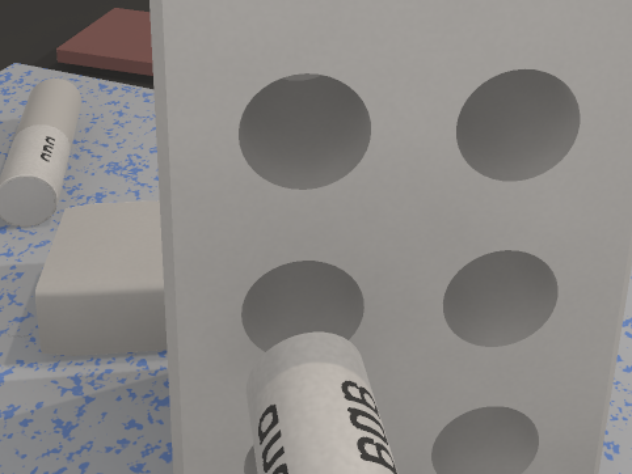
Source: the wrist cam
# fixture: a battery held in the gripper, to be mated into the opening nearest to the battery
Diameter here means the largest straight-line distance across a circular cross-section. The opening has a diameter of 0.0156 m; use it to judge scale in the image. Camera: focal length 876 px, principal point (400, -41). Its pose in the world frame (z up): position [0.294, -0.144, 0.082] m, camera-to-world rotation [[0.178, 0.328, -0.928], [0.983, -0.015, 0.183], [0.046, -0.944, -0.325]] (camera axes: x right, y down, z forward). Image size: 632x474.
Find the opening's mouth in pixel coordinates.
(303, 311)
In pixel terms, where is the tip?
(305, 377)
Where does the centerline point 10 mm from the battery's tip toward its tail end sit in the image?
(320, 446)
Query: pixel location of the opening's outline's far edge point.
(305, 359)
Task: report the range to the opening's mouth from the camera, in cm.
12.1 cm
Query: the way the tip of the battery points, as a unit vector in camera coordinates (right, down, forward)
[-0.27, -0.33, 0.90]
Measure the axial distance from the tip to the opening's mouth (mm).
7
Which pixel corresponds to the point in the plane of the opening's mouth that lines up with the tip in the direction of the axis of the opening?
(303, 334)
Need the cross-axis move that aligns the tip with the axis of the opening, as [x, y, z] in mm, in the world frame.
[0.0, 0.0, 3.6]
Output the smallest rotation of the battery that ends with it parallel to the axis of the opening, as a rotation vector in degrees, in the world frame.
[0, 0, -8]
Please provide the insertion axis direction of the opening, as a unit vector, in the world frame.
[-1.00, 0.04, 0.00]
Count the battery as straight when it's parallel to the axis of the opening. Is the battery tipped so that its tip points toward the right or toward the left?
Its tip points toward the left.
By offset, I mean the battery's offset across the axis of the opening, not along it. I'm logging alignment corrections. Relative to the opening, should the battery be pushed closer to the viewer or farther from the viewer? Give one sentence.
It should be pushed closer to the viewer.
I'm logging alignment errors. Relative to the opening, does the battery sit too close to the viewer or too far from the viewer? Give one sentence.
It sits too far from the viewer.
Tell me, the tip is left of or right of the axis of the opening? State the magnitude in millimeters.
0 mm
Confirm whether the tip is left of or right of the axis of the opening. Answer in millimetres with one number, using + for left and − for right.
0
